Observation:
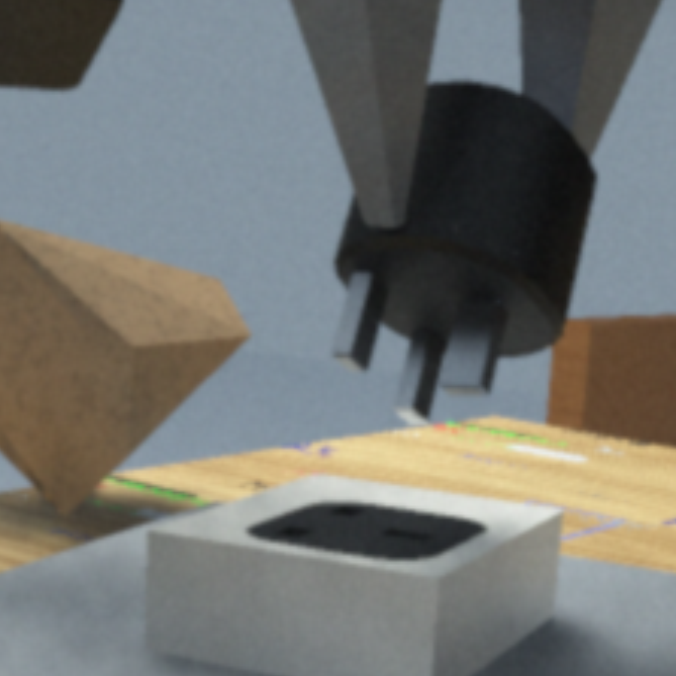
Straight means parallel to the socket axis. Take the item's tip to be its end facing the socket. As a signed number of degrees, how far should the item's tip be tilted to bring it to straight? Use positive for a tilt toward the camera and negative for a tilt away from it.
-29°
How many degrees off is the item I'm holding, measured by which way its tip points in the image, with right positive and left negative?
-10°
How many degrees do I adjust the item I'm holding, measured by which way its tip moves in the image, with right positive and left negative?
10°
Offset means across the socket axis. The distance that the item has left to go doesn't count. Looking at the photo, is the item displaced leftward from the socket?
No
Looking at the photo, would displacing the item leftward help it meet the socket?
Yes
